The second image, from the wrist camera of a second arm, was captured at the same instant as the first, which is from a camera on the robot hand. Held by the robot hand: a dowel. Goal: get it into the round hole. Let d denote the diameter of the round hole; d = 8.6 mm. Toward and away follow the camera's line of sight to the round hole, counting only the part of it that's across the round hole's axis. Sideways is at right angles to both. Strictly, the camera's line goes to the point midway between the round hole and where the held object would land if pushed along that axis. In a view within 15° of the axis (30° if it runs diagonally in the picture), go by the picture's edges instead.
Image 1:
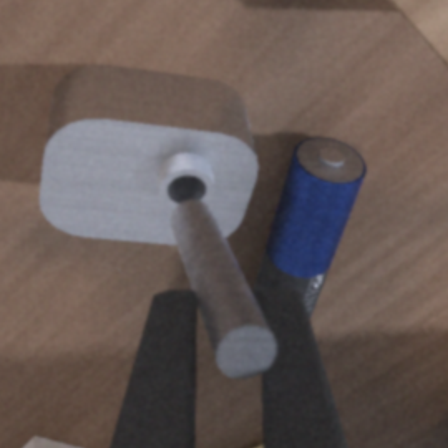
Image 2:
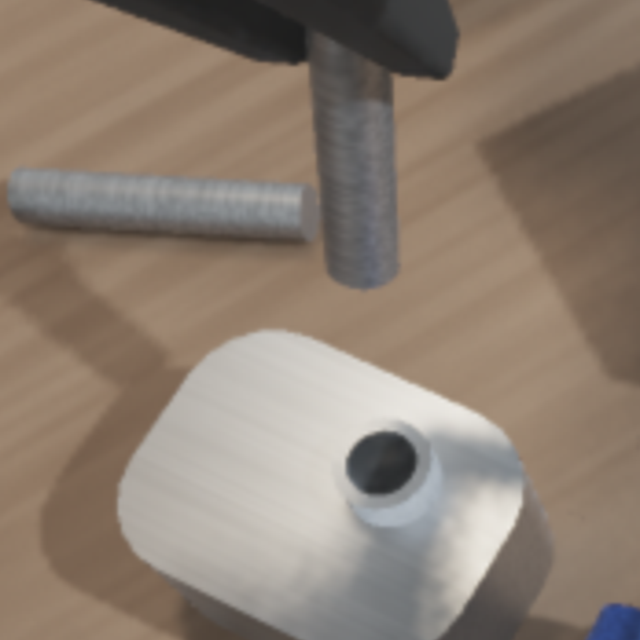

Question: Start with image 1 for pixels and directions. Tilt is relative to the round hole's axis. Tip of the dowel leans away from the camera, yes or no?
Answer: Yes

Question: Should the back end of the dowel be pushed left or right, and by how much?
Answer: Left, 7°

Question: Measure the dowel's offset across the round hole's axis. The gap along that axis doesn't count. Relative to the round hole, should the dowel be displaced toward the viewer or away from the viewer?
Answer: Away from the viewer
